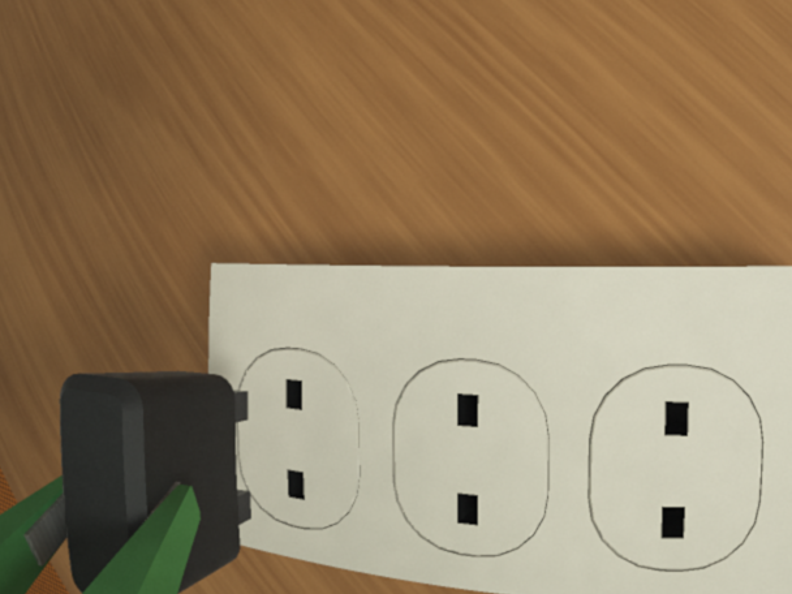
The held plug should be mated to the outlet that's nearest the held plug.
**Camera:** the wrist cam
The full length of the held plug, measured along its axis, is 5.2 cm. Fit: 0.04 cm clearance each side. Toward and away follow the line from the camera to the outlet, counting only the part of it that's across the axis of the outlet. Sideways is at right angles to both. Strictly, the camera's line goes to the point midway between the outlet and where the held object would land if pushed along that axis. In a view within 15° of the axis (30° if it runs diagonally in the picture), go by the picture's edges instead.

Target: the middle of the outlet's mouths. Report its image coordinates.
(294, 440)
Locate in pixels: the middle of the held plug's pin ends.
(242, 454)
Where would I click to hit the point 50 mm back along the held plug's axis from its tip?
(102, 496)
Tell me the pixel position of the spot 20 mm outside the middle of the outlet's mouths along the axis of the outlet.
(244, 454)
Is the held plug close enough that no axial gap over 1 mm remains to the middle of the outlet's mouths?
no
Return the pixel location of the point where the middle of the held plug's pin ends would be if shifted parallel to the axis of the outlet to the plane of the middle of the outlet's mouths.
(284, 442)
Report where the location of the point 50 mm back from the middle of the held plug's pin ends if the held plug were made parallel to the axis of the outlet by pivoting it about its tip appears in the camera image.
(64, 499)
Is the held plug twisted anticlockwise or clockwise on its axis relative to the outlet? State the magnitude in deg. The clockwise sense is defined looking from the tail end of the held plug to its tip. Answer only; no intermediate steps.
anticlockwise, 1.1°
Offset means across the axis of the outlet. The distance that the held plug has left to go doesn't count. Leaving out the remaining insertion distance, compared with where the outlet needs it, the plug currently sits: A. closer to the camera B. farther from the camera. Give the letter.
B
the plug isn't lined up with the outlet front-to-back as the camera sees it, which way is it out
back, away from the camera
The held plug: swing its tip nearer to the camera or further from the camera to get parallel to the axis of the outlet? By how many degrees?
nearer, 11.0°
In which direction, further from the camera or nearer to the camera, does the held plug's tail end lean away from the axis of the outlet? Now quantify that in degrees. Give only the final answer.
nearer, 11.0°
